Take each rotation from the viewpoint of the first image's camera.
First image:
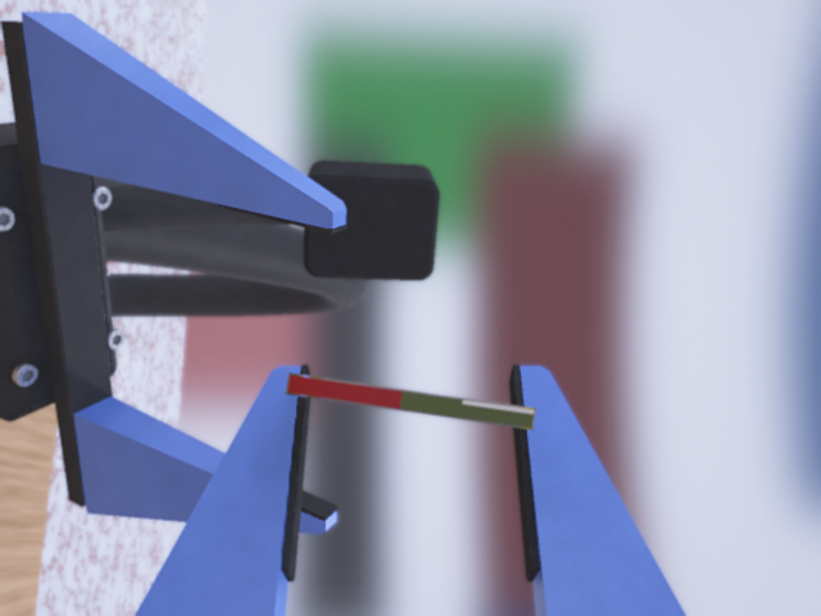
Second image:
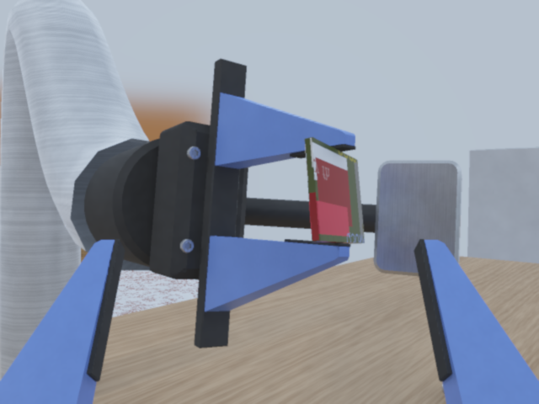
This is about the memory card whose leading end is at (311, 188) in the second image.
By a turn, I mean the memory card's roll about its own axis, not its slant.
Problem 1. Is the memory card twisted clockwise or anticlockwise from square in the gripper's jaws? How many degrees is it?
Clockwise, 8°
